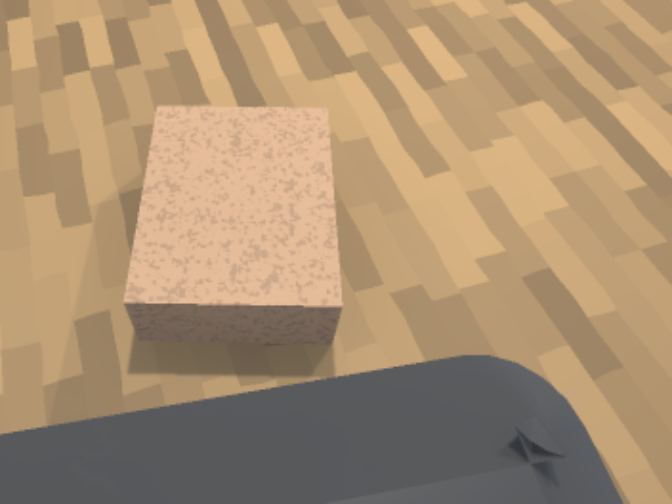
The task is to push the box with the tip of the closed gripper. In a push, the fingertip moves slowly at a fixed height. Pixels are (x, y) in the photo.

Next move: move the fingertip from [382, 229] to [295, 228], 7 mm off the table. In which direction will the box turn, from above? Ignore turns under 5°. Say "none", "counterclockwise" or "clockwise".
none

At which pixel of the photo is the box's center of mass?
[239, 217]

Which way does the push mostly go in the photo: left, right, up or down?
left
